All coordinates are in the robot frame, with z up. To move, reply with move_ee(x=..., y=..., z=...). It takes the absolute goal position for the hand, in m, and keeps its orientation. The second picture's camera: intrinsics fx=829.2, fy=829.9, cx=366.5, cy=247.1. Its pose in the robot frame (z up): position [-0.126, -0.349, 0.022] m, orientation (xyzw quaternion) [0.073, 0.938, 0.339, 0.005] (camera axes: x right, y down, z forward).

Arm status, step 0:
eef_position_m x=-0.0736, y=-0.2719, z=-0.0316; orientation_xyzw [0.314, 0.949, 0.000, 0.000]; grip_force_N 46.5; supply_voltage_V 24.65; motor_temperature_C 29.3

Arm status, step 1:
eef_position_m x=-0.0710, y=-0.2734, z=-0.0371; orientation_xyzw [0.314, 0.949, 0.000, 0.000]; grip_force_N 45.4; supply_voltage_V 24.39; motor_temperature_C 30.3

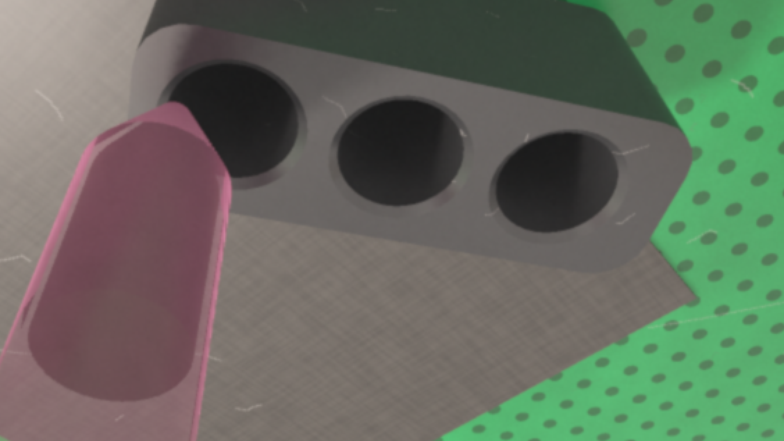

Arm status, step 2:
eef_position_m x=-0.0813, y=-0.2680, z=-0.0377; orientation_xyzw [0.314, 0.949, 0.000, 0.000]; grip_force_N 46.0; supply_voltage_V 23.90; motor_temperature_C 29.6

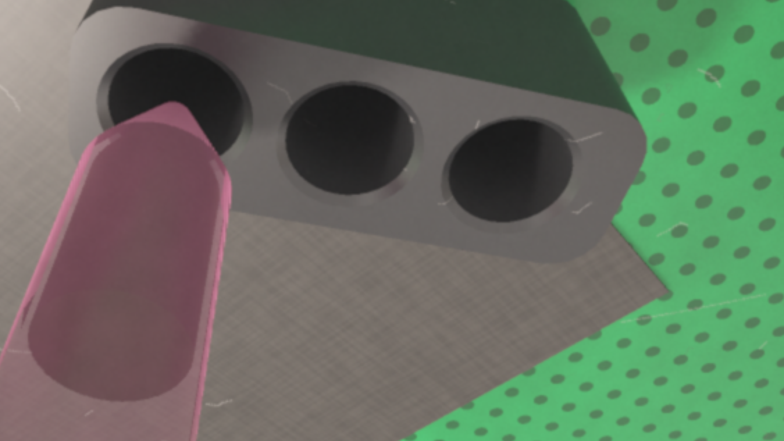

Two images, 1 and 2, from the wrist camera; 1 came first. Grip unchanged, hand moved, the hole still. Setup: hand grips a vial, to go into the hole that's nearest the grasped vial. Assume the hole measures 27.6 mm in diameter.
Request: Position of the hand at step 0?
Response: x=-0.0736, y=-0.2719, z=-0.0316
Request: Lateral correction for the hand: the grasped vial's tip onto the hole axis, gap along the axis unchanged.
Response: move_ee(x=-0.0813, y=-0.2678, z=-0.0377)
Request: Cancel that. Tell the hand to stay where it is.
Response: move_ee(x=-0.0813, y=-0.2680, z=-0.0377)
